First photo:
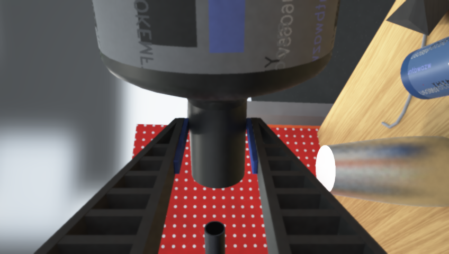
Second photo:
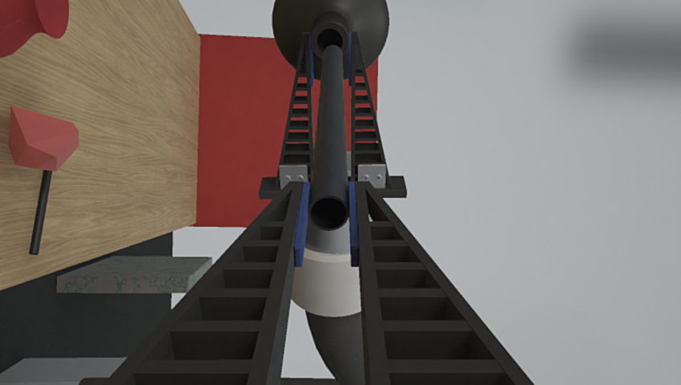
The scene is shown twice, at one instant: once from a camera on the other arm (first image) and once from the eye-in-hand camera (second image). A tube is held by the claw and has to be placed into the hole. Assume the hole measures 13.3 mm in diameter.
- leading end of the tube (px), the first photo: [214, 228]
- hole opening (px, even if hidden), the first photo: [218, 172]
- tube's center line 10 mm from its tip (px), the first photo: [215, 245]
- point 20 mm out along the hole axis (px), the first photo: [218, 212]
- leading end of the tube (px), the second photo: [332, 54]
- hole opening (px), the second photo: [329, 41]
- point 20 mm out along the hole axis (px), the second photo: [329, 50]
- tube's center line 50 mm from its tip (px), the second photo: [332, 86]
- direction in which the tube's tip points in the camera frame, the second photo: [-0.01, -0.47, 0.88]
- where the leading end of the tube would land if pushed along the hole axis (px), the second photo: [333, 41]
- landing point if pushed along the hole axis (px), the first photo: [213, 172]
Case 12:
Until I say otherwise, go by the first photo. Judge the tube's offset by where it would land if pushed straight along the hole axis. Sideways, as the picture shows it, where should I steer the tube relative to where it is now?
Further right
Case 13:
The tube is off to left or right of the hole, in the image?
Left
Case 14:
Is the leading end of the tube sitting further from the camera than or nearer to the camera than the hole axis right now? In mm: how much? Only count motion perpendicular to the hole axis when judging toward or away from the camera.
0 mm
